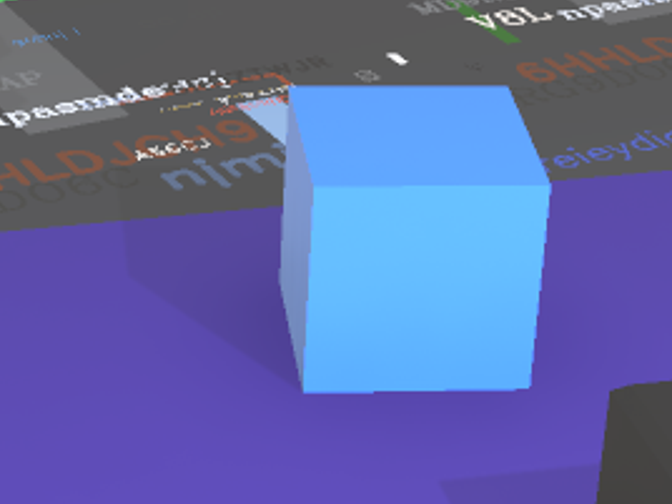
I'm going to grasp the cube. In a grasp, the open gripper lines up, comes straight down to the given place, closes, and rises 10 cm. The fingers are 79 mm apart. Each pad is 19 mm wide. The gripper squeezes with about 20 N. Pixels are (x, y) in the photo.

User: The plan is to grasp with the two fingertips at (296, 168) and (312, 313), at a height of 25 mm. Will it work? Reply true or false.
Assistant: true
